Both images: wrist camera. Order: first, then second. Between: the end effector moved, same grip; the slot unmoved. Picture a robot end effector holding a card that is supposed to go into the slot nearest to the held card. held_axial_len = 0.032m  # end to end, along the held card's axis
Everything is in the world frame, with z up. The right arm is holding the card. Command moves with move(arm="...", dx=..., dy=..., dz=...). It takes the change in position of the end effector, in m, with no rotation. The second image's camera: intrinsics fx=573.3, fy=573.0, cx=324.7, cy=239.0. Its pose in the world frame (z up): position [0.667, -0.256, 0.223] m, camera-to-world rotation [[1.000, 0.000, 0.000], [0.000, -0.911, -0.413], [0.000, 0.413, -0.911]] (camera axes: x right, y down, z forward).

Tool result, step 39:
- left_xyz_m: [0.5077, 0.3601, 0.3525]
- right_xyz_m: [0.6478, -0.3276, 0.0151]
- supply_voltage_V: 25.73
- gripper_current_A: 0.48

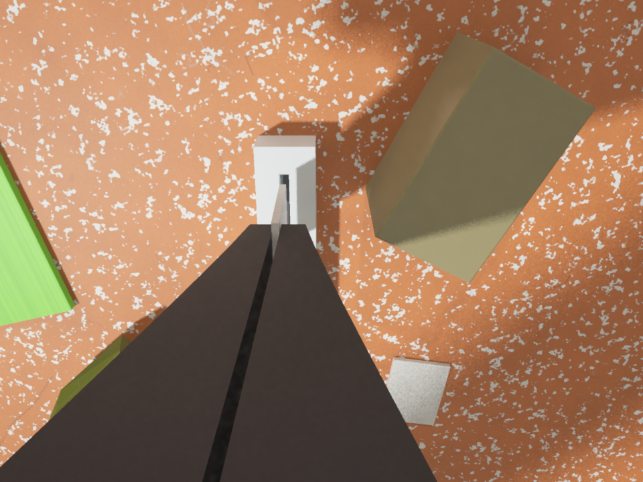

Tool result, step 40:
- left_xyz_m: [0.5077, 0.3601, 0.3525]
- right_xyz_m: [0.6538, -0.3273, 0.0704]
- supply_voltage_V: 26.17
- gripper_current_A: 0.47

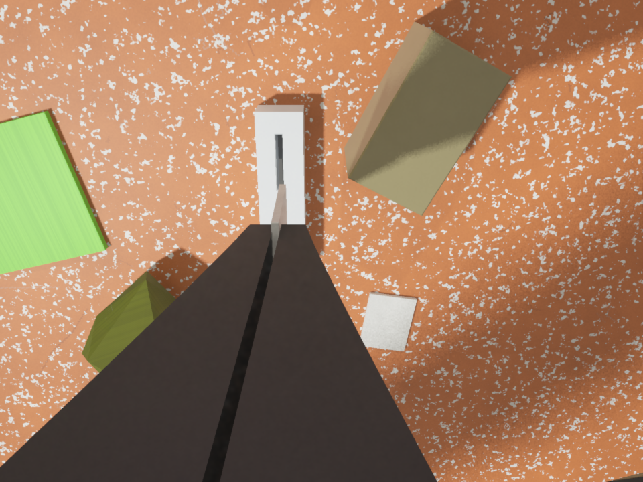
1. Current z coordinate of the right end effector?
0.0704 m
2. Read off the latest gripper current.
0.47 A
